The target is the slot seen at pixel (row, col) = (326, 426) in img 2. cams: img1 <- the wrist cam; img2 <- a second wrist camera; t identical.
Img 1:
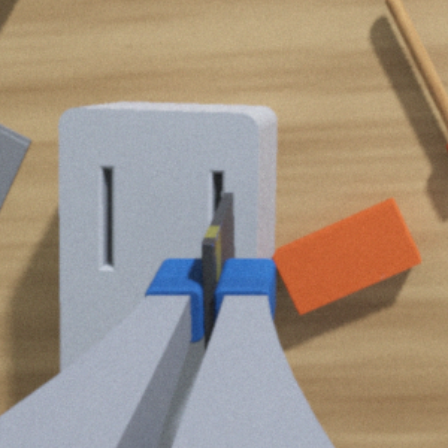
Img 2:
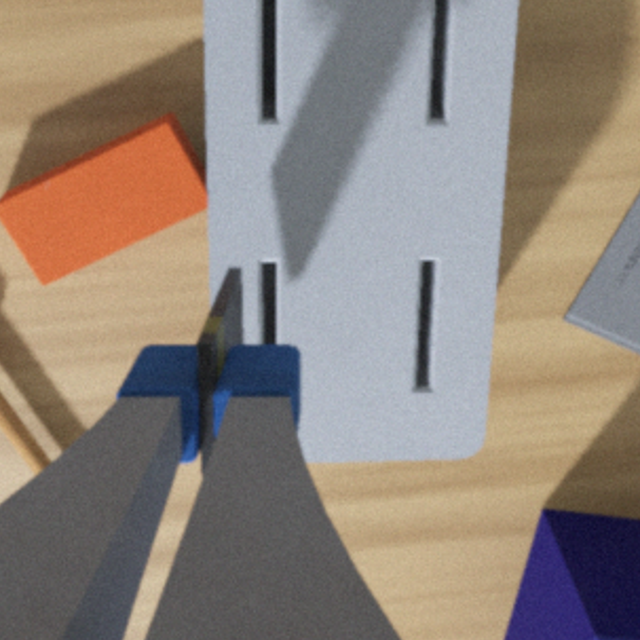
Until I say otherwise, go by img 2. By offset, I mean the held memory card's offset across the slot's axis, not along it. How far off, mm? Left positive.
31.4 mm
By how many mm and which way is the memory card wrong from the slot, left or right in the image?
31.4 mm left
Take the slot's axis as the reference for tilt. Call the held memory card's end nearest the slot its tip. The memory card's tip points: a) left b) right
b
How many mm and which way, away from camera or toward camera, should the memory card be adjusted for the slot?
7.1 mm away from the camera.
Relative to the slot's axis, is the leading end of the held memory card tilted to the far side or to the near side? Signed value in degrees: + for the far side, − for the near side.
7
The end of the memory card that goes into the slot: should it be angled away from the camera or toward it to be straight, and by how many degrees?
Toward the camera, 7°
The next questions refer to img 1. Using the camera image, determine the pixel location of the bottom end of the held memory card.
[230, 243]
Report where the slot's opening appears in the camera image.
[106, 218]
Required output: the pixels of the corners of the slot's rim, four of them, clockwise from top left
[101, 168], [111, 168], [111, 267], [101, 267]
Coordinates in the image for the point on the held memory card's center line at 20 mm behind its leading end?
[218, 279]
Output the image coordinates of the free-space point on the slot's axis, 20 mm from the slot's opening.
[70, 238]
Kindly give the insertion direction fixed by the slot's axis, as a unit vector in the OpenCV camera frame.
[0.08, -0.09, 0.99]
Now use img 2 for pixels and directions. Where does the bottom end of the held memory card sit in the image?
[237, 338]
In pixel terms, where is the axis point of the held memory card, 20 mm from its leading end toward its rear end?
[220, 391]
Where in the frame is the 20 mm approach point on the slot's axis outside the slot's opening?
[446, 386]
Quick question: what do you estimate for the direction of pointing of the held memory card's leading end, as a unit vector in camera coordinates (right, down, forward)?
[0.00, -0.20, 0.98]
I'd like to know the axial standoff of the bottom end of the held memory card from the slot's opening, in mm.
8.2
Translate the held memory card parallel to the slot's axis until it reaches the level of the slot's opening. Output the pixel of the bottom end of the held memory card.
[238, 315]
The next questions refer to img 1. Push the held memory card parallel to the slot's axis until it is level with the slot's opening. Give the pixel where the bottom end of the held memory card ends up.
[237, 235]
